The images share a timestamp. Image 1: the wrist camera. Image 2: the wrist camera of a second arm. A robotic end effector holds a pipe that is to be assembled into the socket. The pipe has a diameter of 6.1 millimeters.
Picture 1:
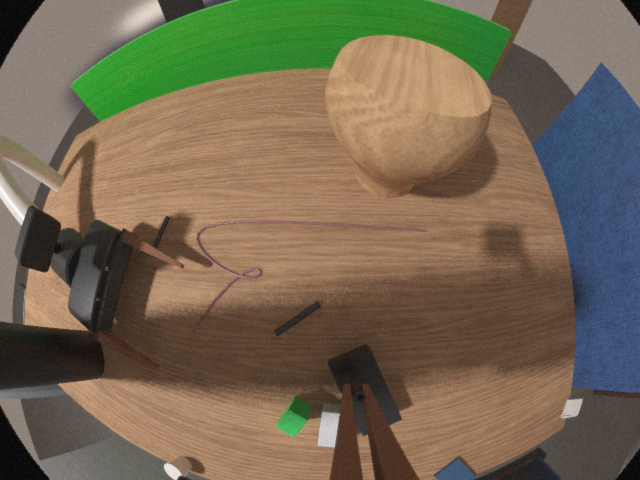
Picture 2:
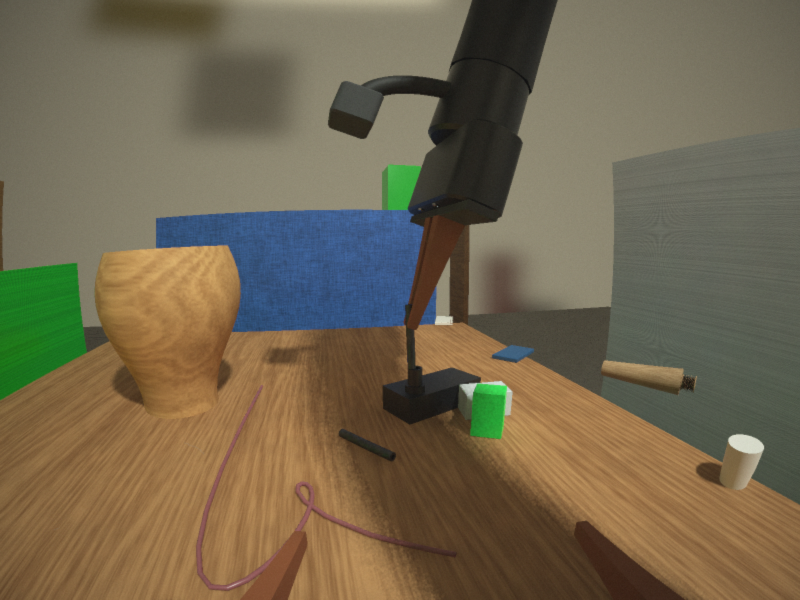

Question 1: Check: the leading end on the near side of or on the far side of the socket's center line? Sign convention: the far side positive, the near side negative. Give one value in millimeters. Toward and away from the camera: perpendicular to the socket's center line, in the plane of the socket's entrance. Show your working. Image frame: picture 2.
Picture 2: leading end at (411, 368), socket at (415, 367)
Picture 1: leading end at (347, 376), socket at (349, 380)
Let g be the gap along the axis, d the offset away from picture 2's camera, and s the offset to the right in picture 2
s ≈ -2.5 mm
In picture 2 it looks -0.4 mm out along the axis: 0.95 g + 0.32 d = -0.4
In picture 1 it looks -1.0 mm across the axis (right is positive): 0.88 d - 0.48 s = -1.0
Solving: g = 0.4 mm, d = -2.5 mm
So: -2.5
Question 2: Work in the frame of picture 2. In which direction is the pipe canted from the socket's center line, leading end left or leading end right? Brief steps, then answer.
Leading end at (411, 368)
30 mm back along its center line: (410, 327)
If it were straight, that would be at (411, 328)
The difference has a component of 1.6 px left
At about 1.4 px/mm, that's 1.6 / 1.4 = 1.1 mm
Its back end leans asin(1.1 / 30) = 2° that way, so its leading end points right
So: right
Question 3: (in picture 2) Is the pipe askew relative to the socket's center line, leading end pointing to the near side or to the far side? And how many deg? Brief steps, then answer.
If it were straight, the pipe would be seen about 71° from end-on
It's seen about 76° from end-on
Its back end leans 76 - 71 = 5° to the far side, so its leading end points to the near side
So: near side, 5 degrees
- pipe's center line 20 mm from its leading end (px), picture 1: (351, 383)
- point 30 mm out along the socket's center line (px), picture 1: (353, 393)
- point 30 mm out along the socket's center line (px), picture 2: (415, 327)
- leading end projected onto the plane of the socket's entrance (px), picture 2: (411, 368)
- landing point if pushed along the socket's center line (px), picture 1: (347, 376)
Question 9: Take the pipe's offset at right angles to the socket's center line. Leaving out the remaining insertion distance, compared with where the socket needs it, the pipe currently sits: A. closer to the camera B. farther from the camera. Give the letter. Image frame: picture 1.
A
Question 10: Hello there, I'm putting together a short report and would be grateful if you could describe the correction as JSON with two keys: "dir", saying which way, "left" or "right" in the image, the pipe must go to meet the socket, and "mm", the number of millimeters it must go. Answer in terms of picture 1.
{"dir": "right", "mm": 1.1}
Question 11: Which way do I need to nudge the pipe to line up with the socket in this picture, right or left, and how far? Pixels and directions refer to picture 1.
Right, 1.1 mm
